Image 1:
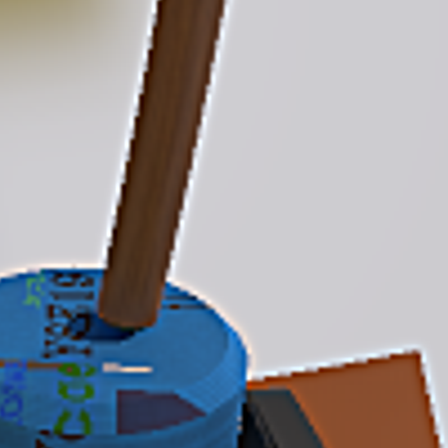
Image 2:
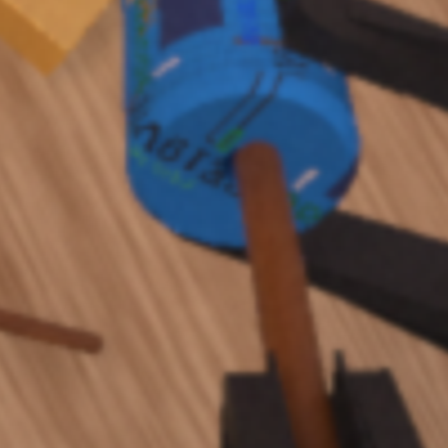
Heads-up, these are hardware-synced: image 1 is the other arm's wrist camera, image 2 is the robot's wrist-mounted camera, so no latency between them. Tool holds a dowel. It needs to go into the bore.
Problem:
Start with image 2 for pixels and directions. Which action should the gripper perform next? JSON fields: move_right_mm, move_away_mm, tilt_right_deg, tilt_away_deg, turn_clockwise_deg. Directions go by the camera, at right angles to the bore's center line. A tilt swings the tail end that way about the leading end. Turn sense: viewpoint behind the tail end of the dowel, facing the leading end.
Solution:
{"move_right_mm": -1.4, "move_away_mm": 1.7, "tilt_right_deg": -2, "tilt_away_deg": 9, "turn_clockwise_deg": 0}
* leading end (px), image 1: (124, 322)
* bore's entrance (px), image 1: (102, 326)
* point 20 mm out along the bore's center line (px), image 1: (115, 141)
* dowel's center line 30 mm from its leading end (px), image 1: (185, 34)
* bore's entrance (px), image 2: (247, 165)
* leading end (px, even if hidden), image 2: (256, 157)
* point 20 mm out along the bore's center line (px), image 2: (260, 273)
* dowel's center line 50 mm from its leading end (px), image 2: (301, 414)
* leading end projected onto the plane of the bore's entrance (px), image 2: (256, 155)
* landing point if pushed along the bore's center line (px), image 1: (124, 326)
